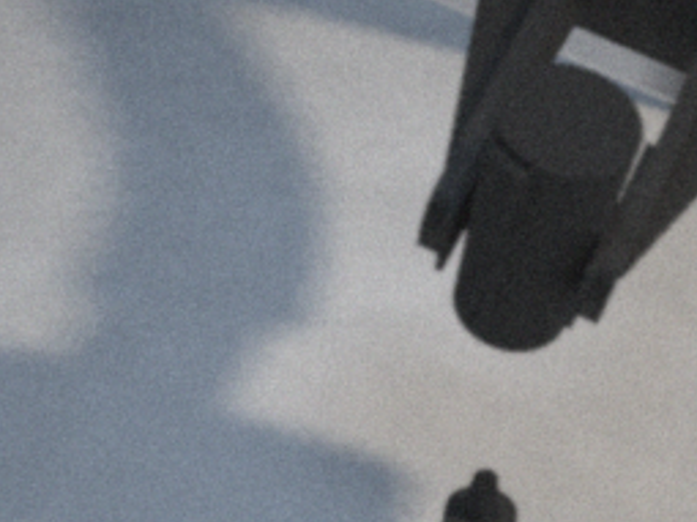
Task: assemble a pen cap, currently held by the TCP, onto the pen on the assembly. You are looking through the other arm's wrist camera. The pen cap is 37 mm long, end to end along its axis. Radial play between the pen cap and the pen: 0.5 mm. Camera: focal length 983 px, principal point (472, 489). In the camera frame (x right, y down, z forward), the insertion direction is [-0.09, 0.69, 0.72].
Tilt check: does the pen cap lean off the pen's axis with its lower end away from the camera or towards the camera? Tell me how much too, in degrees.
Away, 18 deg
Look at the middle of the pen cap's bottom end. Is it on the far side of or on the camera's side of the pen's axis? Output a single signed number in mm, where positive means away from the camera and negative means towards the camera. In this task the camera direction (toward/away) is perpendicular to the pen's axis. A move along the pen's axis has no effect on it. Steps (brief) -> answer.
Lower end at (510, 303), pen at (485, 477)
Gap along the axis ≈ 37.2 mm
Pushed straight on, it lands at (485, 477)
Its miss has a component of 0.2 px away from the camera
Scale that way ≈ 3.99 px/mm
Offset = 0.2 / 3.99 = 0.1 mm
=> 0.1
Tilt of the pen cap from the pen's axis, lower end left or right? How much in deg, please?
Left, 6 deg
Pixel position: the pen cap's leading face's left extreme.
(452, 291)
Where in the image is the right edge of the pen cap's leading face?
(568, 315)
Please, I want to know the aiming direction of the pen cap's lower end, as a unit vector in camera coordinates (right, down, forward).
[-0.15, 0.42, 0.89]
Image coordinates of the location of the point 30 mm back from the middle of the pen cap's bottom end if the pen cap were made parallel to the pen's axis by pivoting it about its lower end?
(538, 109)
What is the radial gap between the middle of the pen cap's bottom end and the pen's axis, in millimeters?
0.1 mm
